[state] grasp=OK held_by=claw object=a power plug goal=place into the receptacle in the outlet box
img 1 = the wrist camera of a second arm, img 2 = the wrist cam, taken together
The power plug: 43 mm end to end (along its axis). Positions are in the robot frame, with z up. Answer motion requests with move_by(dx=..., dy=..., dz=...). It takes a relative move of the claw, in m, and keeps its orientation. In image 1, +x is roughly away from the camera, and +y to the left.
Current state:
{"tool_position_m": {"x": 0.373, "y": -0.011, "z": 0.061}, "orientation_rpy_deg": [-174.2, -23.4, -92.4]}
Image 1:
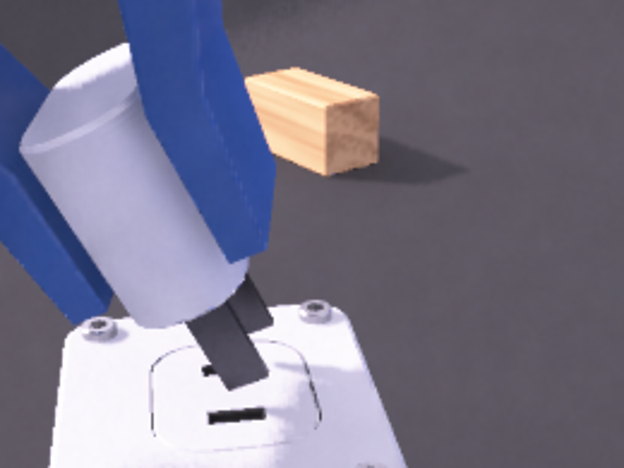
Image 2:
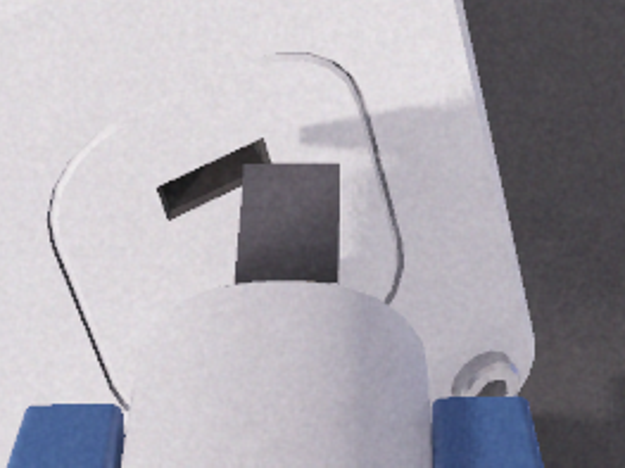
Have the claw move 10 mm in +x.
move_by(dx=0.010, dy=0.000, dz=0.000)
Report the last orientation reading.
[-174.2, -23.4, -92.4]
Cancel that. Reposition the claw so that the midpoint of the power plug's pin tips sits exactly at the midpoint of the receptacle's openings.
move_by(dx=-0.003, dy=0.003, dz=-0.004)
